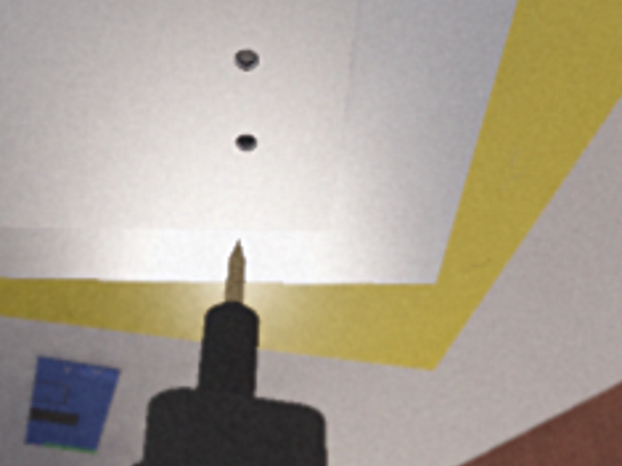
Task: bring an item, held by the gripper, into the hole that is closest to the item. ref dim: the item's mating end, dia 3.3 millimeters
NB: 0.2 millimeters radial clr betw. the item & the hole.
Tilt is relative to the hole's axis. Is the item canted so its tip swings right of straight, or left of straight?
Right
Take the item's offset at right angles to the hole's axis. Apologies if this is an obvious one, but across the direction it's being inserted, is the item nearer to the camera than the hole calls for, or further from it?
further
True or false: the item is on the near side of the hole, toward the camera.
False
